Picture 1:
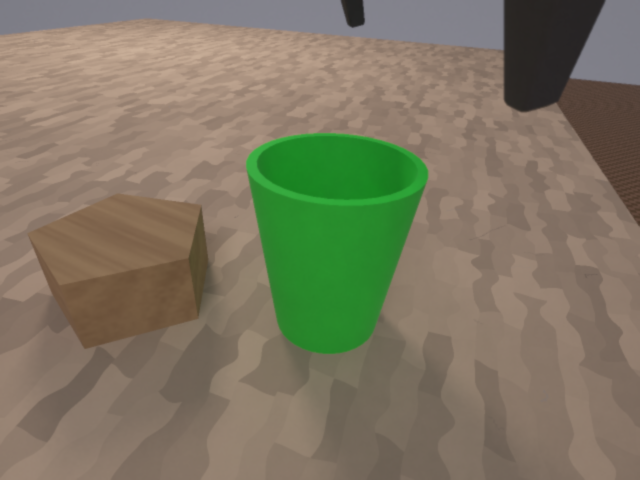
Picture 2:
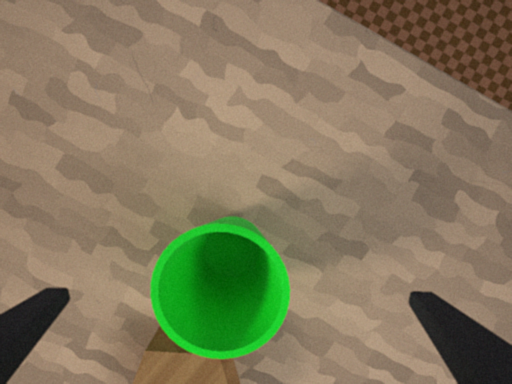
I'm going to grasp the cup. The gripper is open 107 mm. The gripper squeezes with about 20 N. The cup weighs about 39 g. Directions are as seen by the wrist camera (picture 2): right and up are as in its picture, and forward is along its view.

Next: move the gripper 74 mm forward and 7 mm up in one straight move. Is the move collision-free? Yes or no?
Yes

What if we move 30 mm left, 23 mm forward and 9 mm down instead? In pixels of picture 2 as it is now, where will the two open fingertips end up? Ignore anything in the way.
(26, 297) and (302, 300)

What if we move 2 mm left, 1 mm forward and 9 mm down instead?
(64, 322) and (401, 326)
